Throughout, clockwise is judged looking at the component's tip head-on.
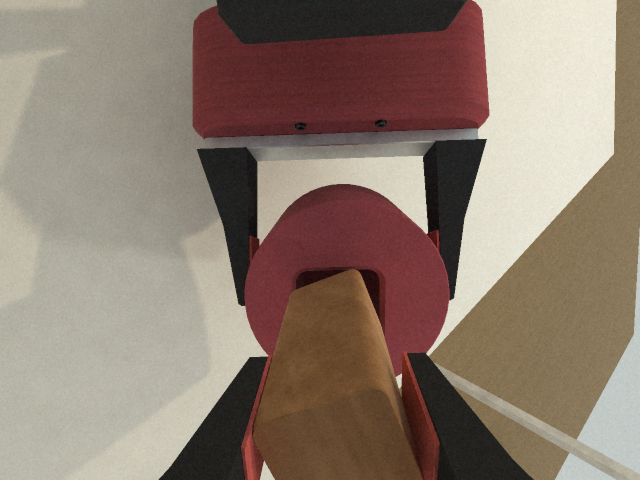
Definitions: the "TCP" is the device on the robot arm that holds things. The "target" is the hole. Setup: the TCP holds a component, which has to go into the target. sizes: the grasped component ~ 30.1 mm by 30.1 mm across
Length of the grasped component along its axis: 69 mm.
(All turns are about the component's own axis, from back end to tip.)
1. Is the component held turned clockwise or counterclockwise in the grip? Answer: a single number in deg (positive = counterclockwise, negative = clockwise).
-20
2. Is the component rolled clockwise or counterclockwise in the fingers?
Clockwise
